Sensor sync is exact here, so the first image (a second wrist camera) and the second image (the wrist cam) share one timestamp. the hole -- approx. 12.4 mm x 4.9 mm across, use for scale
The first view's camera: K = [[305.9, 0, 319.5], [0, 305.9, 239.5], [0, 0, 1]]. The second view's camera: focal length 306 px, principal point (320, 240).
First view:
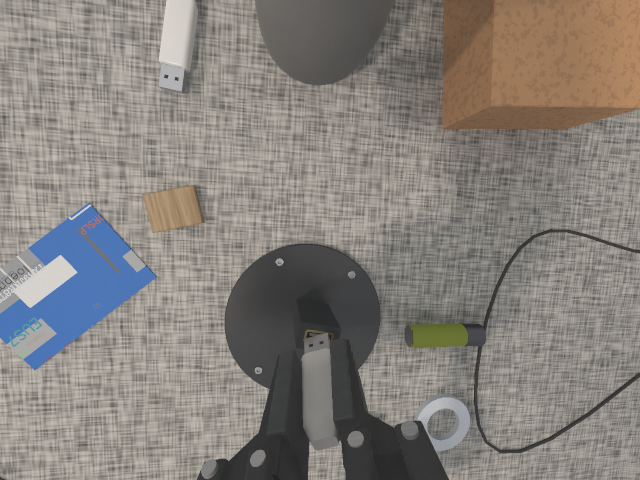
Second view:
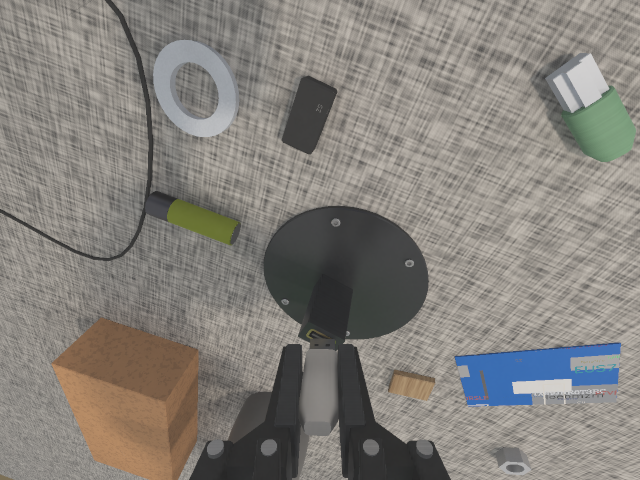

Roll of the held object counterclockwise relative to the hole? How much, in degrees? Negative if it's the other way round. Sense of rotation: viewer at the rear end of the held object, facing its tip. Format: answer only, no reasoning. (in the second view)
29.0

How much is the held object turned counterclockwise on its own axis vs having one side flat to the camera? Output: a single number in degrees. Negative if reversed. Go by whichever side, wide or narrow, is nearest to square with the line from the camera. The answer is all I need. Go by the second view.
2.9

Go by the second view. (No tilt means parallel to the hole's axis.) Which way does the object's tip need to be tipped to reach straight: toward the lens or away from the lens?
Toward the lens, by 18.4°.

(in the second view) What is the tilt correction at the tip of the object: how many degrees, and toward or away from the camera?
18.4° toward the camera

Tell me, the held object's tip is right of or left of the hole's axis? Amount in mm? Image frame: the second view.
1.2 mm right

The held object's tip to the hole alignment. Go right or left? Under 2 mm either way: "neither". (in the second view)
neither

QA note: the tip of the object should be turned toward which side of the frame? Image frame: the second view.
Right

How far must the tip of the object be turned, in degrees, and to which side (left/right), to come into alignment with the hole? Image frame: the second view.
5.6 degrees, right

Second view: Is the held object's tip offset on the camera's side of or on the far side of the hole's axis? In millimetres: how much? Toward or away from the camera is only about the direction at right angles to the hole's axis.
0.5 mm to the far side
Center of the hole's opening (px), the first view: (318, 337)
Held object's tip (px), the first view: (316, 338)
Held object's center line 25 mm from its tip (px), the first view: (320, 381)
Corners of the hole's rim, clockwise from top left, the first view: (307, 331), (331, 335), (329, 344), (305, 340)
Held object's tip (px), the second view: (322, 342)
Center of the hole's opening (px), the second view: (321, 338)
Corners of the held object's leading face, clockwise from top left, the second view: (310, 338), (334, 338), (334, 346), (310, 346)
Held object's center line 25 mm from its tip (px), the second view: (320, 377)
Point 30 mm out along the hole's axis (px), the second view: (307, 395)
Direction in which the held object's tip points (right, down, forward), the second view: [0.04, -0.25, 0.97]
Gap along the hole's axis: 1.6 mm
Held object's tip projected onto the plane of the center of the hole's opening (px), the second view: (323, 339)
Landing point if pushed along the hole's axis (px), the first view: (316, 337)

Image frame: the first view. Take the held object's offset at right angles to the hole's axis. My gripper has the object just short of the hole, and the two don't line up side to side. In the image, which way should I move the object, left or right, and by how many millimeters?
Right, 1.1 mm

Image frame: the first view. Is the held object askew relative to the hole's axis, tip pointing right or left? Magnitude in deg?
8.5° right

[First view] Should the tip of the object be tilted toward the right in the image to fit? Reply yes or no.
no

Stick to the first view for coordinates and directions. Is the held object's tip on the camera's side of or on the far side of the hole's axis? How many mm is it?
0.7 mm to the camera's side
